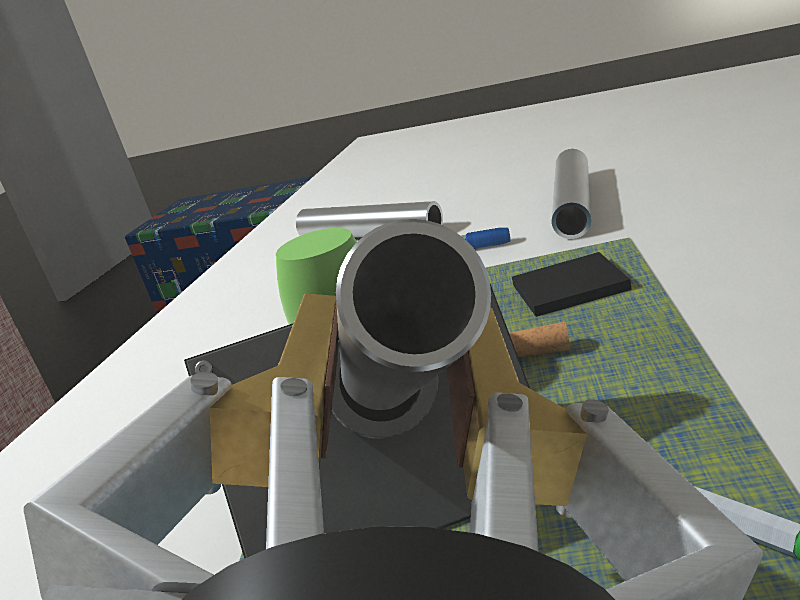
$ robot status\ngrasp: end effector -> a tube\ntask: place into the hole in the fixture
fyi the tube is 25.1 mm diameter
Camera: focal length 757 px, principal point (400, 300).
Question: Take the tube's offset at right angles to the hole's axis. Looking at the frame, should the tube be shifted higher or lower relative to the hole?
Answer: Lower

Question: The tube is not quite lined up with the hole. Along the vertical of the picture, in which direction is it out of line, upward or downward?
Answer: Upward
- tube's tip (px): (380, 370)
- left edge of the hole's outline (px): (339, 378)
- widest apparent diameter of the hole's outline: 84 px
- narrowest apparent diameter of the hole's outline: 83 px
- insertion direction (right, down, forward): [-0.07, 0.19, 0.98]
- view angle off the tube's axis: 6.2°
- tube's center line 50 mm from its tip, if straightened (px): (388, 351)
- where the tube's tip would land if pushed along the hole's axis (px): (378, 375)
